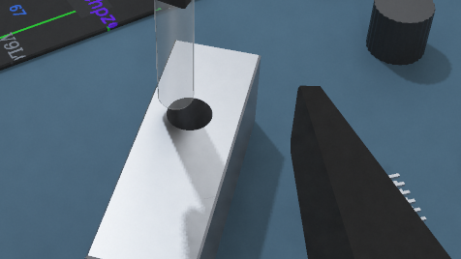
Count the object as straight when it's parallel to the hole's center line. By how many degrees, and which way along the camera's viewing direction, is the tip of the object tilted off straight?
3° away from the camera

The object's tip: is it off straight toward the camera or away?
Away, by 3°.

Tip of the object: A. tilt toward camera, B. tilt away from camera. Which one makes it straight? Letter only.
A

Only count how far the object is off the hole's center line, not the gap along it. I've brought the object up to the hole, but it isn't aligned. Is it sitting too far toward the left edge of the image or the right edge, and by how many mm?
The left edge, 4.1 mm

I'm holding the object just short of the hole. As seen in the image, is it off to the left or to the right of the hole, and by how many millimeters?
To the left, 4.1 mm

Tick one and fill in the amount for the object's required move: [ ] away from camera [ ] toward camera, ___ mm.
Toward camera, 1.5 mm
